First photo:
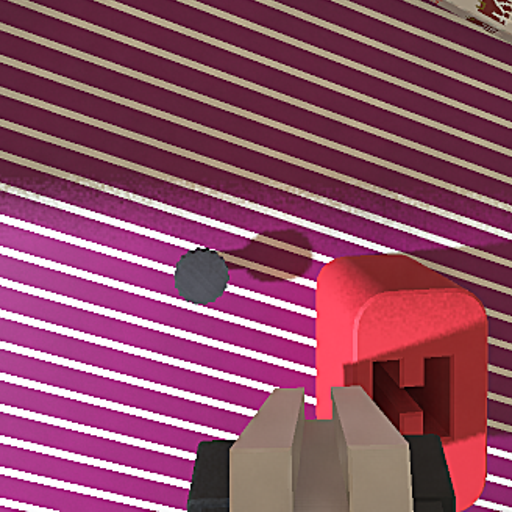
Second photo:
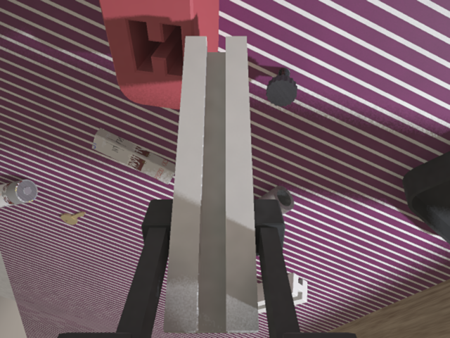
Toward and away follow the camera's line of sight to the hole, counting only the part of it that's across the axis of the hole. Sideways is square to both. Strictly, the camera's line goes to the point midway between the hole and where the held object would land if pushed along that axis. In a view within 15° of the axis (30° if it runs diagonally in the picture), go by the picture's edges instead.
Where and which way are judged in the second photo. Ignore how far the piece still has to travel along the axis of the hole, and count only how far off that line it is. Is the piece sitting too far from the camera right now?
No
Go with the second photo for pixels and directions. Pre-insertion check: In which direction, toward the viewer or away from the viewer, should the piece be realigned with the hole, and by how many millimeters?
Away from the viewer, 20 mm
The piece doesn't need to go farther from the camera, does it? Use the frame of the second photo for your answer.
Yes, it does.
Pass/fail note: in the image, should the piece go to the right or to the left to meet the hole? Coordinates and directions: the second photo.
To the left
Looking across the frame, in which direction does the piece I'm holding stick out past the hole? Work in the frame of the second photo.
To the right.
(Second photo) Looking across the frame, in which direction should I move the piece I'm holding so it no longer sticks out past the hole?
To the left.
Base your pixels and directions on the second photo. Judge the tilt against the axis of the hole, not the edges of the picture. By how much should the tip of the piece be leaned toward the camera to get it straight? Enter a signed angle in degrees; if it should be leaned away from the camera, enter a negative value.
-9°
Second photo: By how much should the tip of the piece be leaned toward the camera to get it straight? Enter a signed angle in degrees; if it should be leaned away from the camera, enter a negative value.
-9°
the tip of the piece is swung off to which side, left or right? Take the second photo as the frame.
left
